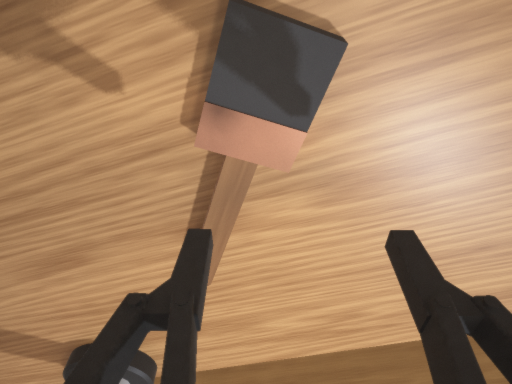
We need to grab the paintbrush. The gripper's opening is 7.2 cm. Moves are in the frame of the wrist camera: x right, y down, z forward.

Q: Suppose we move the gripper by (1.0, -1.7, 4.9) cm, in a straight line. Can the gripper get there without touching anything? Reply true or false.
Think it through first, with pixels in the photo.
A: Path of the gripper's tip: (299, 238) to (305, 195)
Height above the table: 6.9 cm to 2.0 cm
Nothing is in the way.
Answer: true
